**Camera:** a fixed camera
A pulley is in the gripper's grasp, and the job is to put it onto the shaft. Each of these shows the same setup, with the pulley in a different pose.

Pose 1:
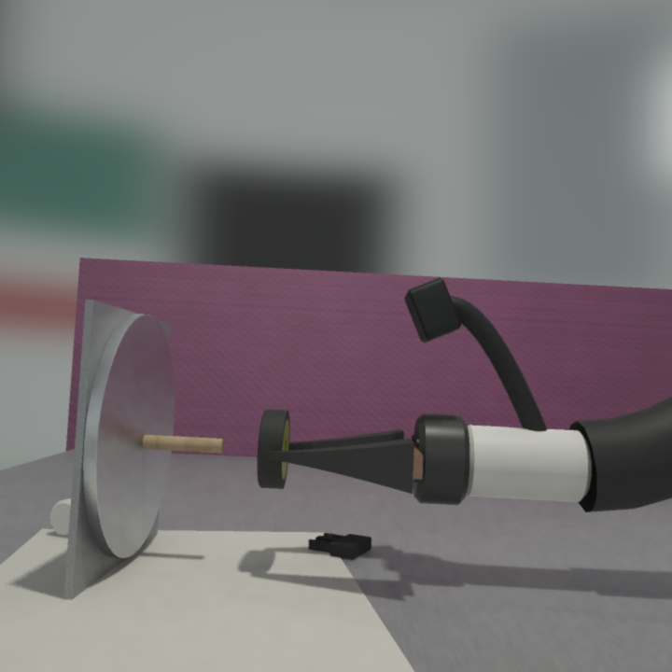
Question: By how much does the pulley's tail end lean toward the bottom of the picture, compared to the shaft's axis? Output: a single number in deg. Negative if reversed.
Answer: 0
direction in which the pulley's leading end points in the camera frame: [-1.00, -0.05, 0.04]

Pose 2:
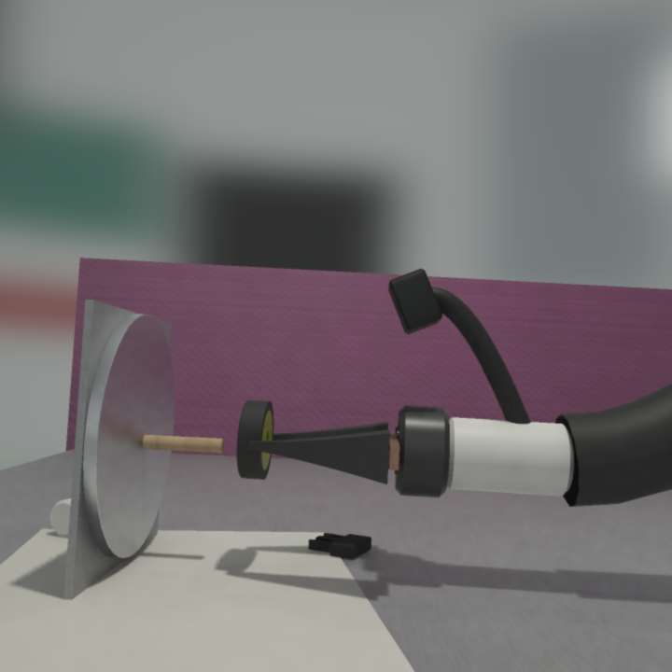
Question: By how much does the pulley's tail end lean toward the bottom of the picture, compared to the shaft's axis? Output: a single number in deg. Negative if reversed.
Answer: 1
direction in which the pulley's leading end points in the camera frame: [-1.00, -0.05, 0.07]

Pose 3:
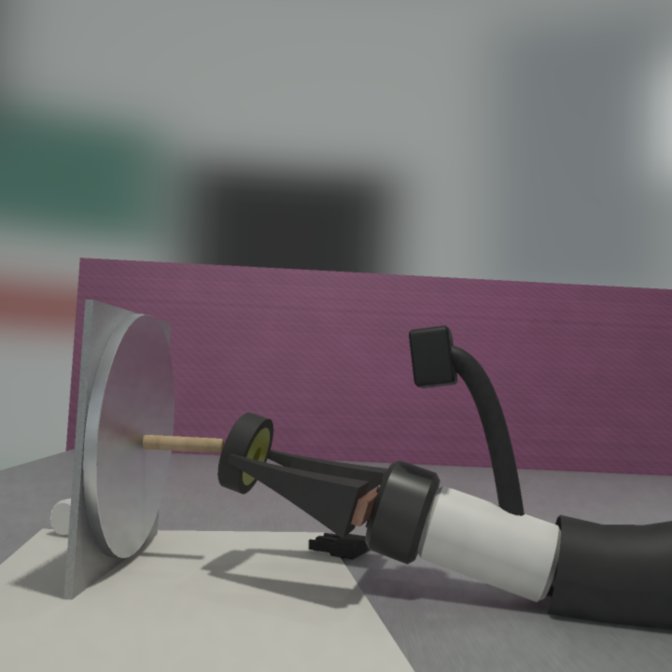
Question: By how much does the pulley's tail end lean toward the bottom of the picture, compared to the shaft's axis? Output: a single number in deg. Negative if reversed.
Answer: 16
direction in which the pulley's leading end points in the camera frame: [-0.93, -0.28, 0.25]

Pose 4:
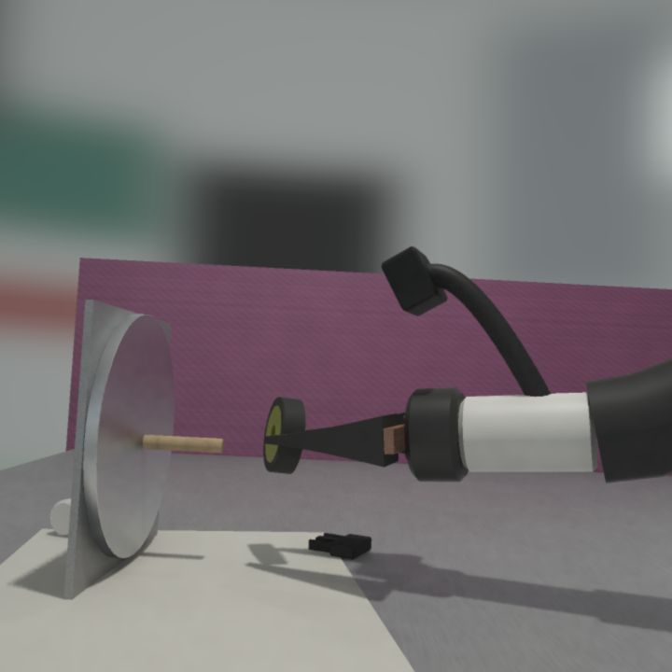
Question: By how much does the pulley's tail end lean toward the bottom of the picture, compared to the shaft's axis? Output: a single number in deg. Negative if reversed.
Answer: 4
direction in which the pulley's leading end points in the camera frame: [-0.94, -0.17, -0.31]
